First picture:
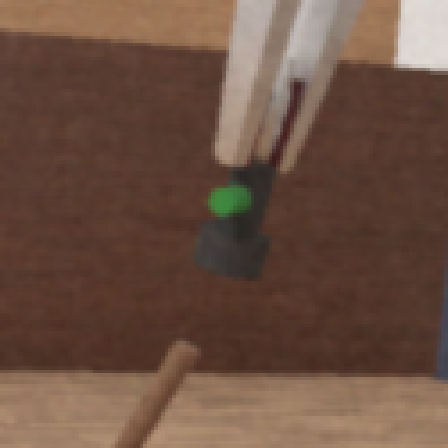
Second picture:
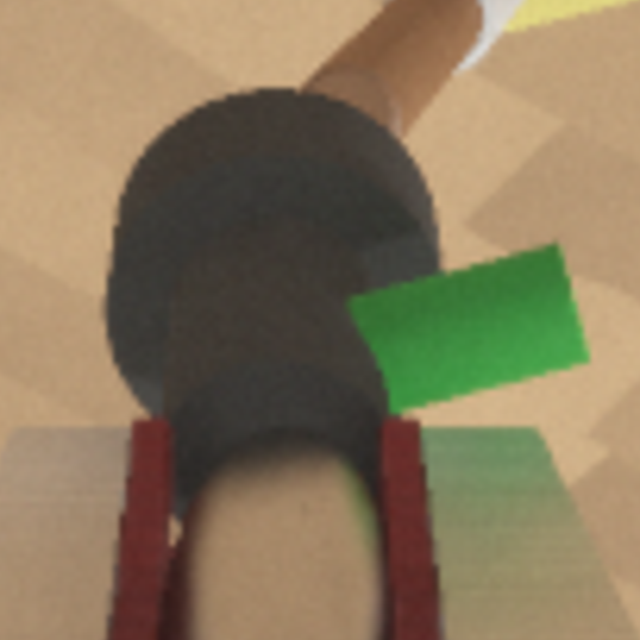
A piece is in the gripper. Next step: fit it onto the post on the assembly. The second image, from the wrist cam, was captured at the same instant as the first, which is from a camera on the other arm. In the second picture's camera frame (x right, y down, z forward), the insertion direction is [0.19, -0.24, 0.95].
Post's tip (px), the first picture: (188, 346)
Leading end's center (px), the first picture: (225, 268)
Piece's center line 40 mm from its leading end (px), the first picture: (274, 98)
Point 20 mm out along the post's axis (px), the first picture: (229, 278)
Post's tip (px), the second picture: (345, 120)
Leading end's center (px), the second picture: (276, 237)
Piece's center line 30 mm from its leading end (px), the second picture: (276, 515)
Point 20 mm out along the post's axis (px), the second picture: (283, 188)
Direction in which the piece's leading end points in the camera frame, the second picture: [0.00, -0.41, 0.91]
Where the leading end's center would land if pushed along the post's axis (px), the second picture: (343, 158)
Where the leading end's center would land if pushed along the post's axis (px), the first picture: (182, 341)
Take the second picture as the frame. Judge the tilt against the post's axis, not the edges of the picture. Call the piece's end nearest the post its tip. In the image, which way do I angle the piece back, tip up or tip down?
Tip down
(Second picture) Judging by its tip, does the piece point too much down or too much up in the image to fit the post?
up
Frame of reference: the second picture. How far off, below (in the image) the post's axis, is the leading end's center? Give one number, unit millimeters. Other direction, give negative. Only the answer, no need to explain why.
2.4
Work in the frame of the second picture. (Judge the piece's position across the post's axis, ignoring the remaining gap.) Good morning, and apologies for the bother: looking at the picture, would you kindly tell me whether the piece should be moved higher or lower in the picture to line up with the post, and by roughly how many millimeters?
Higher, by 2.4 mm
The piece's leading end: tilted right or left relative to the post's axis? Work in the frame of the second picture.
Left
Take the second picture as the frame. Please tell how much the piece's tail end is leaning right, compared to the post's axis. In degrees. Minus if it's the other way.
11
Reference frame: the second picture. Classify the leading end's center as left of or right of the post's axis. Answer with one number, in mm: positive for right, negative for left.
-0.1
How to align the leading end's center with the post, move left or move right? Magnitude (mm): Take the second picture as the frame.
Right, 0.1 mm
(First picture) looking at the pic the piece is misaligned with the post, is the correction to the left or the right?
to the right
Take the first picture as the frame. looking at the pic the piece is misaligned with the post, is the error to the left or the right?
to the left
